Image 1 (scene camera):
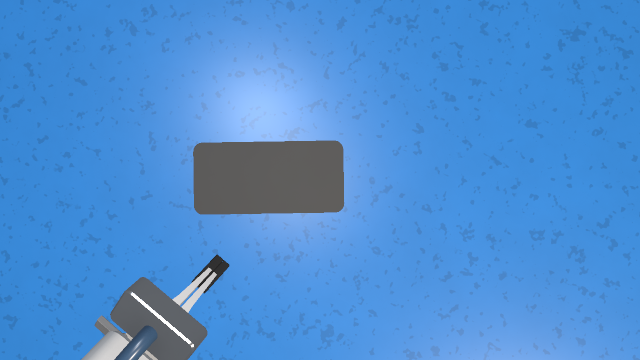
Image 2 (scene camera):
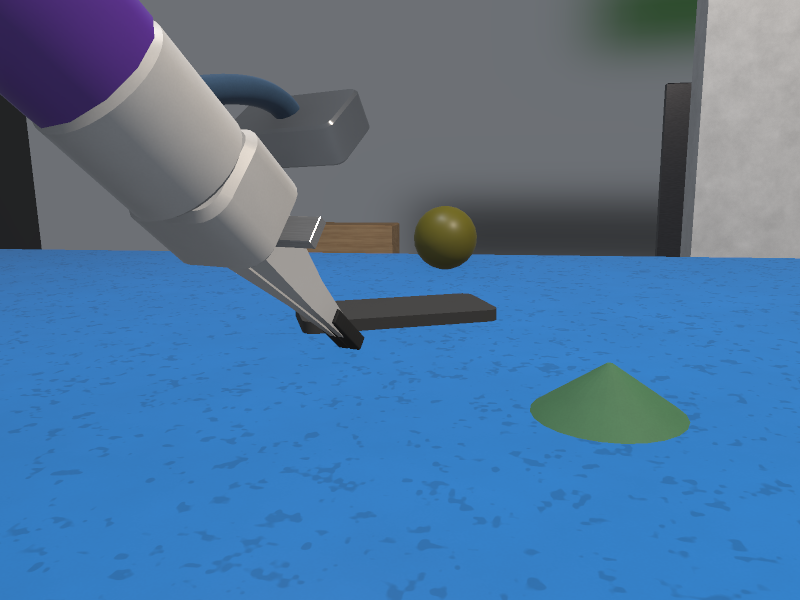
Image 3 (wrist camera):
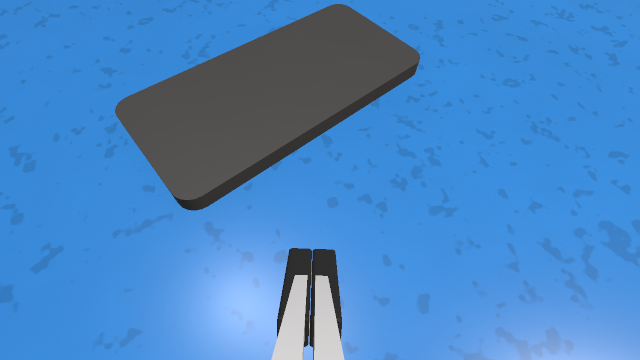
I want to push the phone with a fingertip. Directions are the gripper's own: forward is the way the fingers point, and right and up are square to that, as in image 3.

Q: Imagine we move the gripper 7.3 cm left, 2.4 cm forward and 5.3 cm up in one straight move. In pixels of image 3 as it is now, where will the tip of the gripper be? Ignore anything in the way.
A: [125, 96]

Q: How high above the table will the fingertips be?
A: 3.0 cm

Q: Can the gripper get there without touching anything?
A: Yes.

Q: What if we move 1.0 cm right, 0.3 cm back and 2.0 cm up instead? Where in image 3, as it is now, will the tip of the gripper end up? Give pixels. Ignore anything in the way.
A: [343, 214]
